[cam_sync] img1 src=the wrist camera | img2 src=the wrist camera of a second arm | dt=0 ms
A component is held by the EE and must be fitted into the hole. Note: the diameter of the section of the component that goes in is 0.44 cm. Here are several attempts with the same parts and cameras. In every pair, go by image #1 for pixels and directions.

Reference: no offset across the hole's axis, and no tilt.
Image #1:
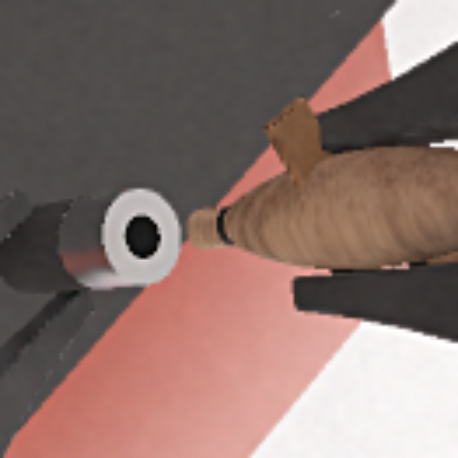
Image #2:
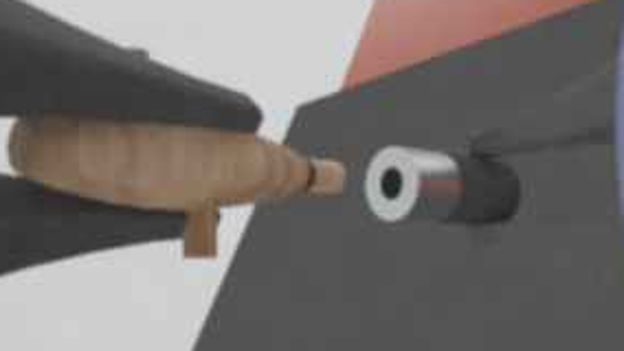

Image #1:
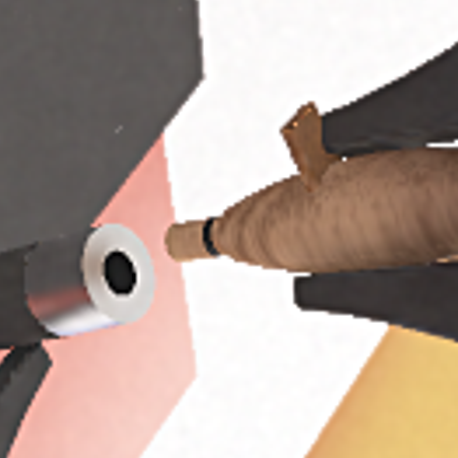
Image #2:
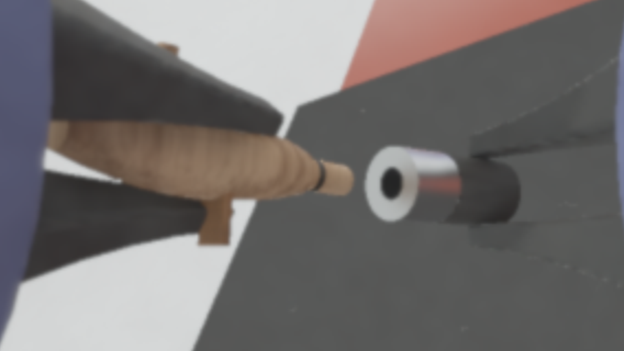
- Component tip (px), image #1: (177, 242)

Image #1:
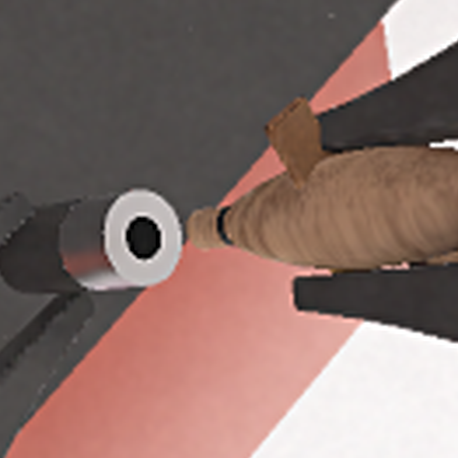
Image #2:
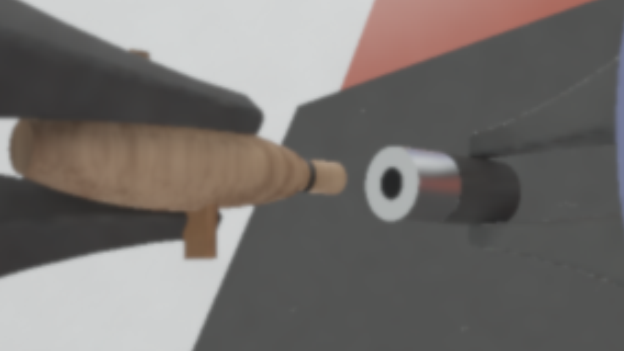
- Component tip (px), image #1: (201, 229)

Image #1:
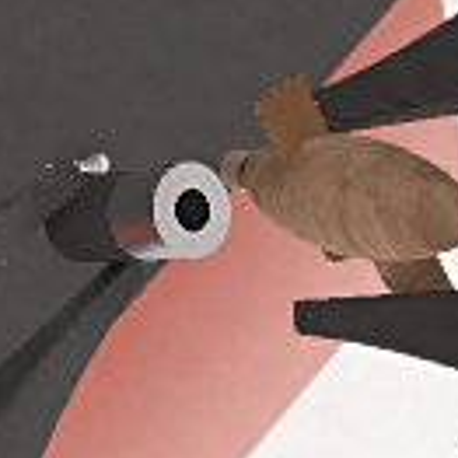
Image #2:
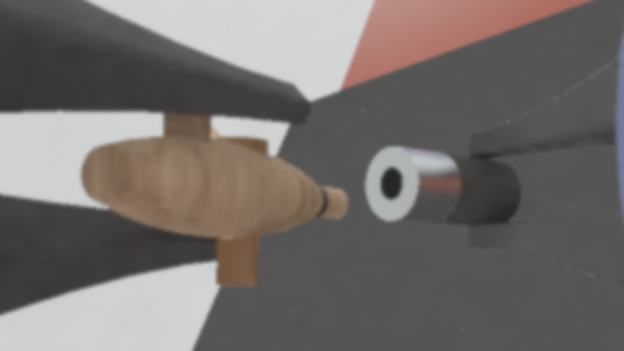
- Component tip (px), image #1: (236, 169)

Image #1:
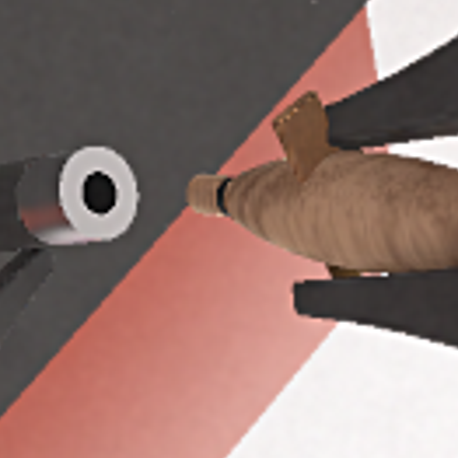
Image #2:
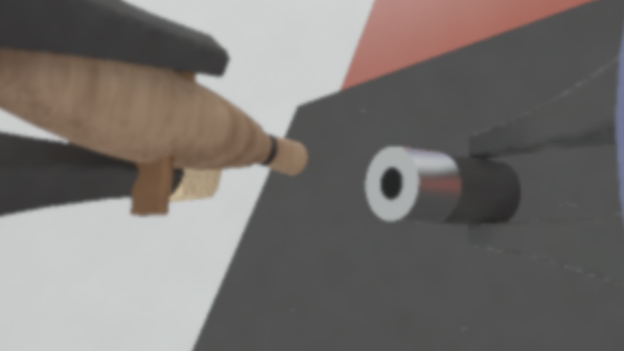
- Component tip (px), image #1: (201, 193)

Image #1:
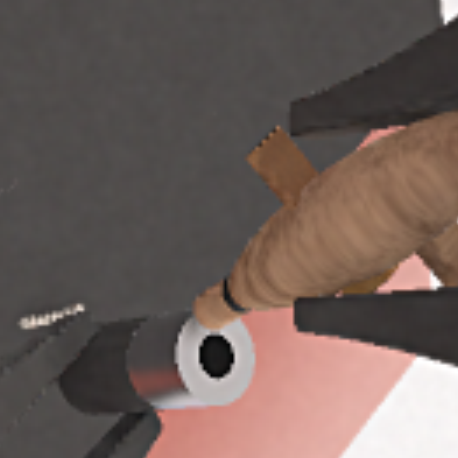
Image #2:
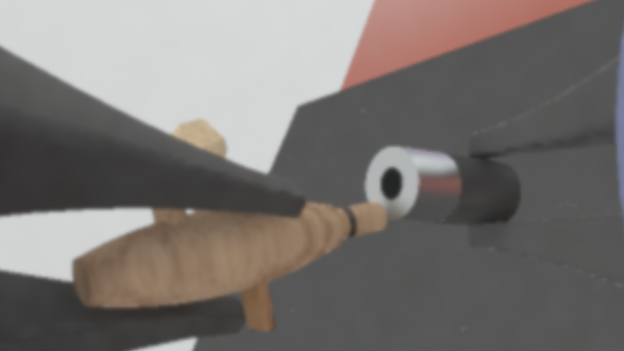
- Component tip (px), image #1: (209, 312)
